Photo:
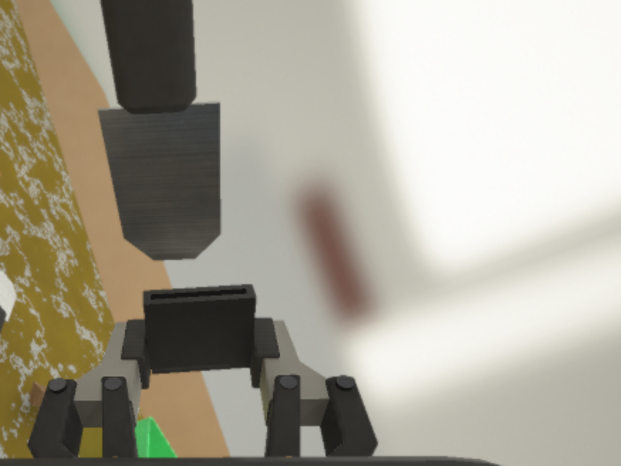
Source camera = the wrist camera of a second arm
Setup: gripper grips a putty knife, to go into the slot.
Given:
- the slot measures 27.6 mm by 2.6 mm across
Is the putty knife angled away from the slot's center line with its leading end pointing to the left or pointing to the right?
right
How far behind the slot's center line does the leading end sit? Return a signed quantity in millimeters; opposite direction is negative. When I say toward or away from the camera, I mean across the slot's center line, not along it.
+4.9
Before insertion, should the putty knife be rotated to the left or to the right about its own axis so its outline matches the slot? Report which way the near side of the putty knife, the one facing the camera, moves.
right
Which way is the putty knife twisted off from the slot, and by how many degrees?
Clockwise, 5°
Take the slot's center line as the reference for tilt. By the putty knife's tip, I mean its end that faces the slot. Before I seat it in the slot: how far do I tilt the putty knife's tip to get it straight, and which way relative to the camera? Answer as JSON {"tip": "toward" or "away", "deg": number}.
{"tip": "toward", "deg": 7}
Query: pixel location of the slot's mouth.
(198, 294)
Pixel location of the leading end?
(174, 259)
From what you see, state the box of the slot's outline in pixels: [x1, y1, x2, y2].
[150, 288, 247, 299]
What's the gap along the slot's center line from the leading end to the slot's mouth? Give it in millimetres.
8.8 mm
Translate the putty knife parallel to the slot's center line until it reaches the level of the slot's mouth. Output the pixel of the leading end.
(176, 285)
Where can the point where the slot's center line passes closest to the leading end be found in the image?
(198, 267)
